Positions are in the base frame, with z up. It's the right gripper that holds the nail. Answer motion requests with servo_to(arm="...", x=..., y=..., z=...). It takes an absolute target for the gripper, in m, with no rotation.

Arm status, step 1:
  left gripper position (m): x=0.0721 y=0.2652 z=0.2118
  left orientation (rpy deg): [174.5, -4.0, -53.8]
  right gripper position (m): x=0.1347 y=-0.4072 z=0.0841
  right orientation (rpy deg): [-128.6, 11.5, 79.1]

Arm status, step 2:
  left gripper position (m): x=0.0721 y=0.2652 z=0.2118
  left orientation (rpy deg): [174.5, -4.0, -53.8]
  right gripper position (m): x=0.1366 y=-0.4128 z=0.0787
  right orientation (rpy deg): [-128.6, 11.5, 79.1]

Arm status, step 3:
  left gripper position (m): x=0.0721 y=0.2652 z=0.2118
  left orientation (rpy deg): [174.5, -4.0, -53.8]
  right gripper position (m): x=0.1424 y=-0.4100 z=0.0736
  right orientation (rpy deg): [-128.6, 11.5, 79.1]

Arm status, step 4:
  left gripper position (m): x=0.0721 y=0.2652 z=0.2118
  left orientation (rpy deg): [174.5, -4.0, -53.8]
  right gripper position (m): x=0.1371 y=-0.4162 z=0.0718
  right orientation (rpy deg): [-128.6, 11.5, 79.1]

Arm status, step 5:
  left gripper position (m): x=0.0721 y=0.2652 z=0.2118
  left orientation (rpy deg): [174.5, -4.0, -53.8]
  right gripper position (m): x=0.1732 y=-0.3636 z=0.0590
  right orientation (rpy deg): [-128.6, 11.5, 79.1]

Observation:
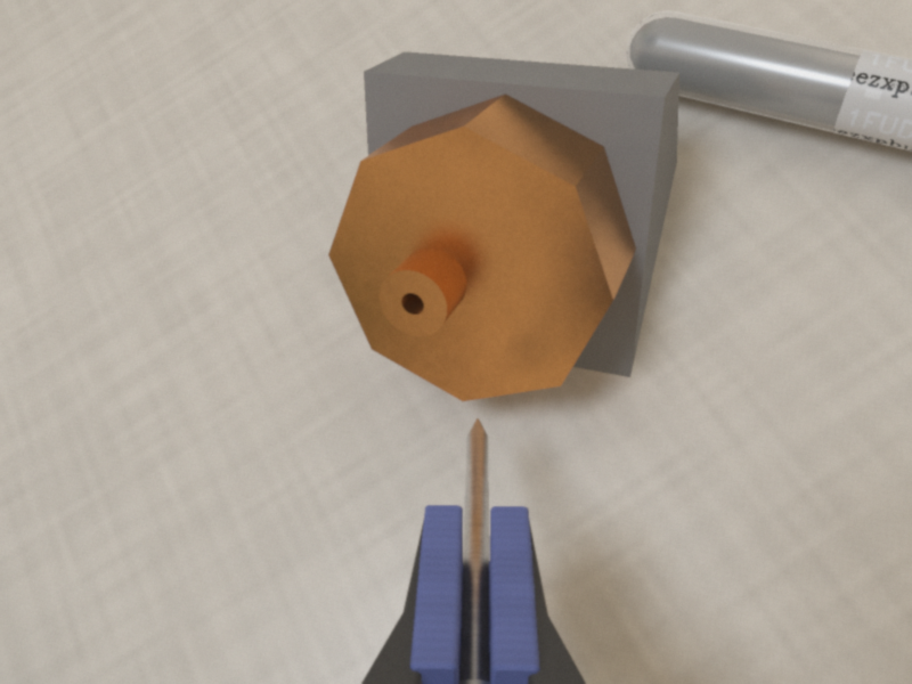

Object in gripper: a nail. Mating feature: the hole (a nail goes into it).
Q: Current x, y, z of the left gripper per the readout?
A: x=0.0721 y=0.2652 z=0.2118
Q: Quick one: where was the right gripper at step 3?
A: x=0.1424 y=-0.4100 z=0.0736
